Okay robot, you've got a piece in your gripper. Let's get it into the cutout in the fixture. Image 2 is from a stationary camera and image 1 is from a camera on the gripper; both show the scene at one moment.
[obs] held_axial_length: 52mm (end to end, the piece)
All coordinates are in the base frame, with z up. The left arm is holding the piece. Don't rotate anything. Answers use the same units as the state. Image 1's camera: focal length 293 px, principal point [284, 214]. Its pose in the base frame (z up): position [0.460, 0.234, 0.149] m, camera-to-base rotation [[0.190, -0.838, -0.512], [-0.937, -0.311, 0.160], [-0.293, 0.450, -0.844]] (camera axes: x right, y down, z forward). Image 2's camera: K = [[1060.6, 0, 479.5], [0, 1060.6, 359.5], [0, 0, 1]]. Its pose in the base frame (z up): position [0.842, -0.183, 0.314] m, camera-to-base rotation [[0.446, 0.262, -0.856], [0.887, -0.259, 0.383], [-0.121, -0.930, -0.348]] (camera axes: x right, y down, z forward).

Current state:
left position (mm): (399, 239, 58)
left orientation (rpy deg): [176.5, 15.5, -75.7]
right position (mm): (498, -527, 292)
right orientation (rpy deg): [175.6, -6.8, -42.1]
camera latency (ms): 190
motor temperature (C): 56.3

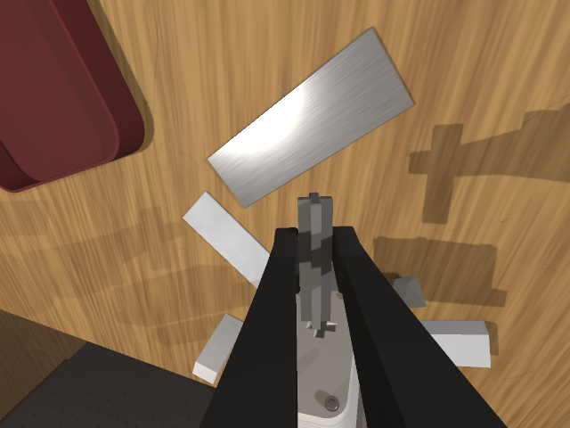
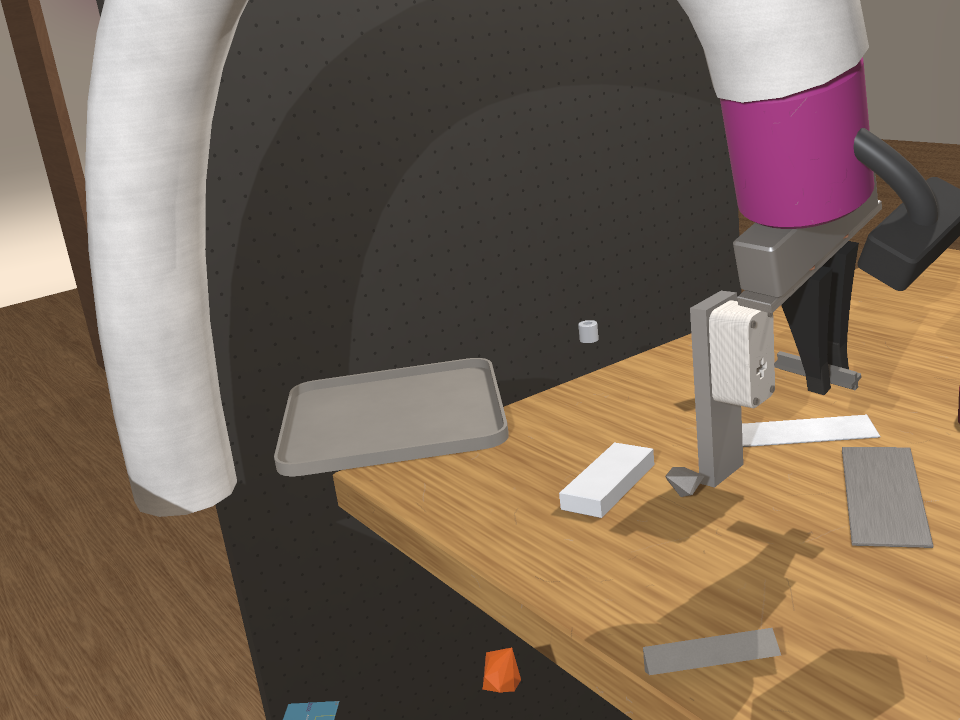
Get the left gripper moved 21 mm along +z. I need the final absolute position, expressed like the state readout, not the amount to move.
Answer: (399, 239, 79)

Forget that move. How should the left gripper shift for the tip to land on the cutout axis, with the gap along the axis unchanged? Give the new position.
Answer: (399, 239, 50)
